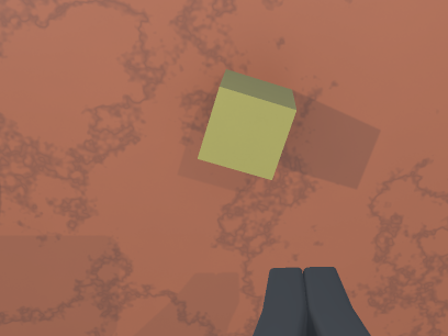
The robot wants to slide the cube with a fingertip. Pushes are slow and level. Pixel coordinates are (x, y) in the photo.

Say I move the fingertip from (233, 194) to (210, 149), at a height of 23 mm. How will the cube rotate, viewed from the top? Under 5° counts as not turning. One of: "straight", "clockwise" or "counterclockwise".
clockwise
